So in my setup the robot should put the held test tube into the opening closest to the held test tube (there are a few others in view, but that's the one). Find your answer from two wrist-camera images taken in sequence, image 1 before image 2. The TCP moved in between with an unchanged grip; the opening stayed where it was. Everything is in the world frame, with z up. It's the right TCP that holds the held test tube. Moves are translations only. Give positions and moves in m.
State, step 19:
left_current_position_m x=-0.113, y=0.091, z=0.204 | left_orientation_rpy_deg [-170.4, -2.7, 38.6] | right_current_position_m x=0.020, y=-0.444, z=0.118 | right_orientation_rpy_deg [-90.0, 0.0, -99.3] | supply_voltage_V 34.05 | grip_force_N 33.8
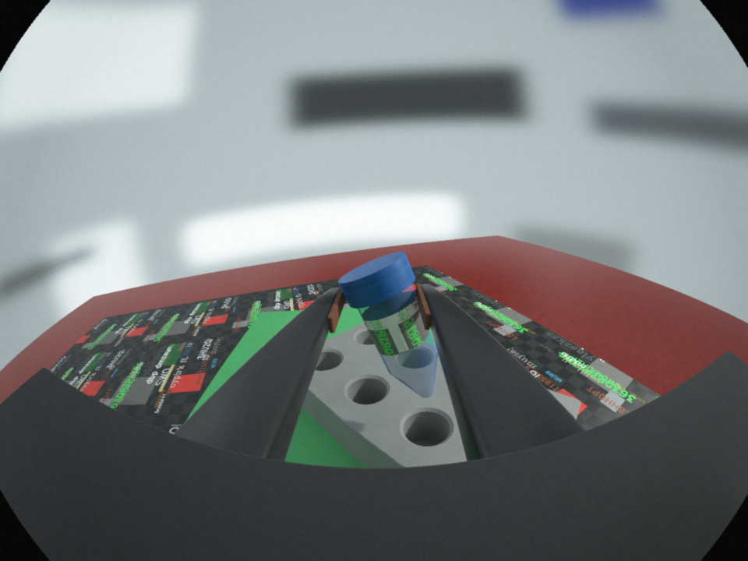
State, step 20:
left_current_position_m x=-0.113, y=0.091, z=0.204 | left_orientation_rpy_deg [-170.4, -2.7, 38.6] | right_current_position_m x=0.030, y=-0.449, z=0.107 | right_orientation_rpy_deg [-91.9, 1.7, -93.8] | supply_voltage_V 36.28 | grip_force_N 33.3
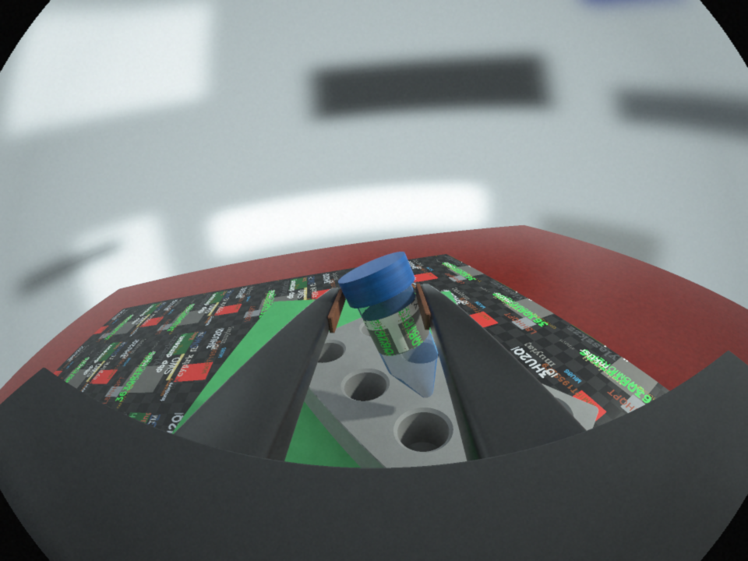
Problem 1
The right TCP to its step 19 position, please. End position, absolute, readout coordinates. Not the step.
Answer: x=0.020, y=-0.444, z=0.118
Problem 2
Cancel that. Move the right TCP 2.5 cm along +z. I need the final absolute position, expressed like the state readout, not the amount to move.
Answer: x=0.030, y=-0.449, z=0.132
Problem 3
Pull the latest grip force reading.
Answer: 33.3 N
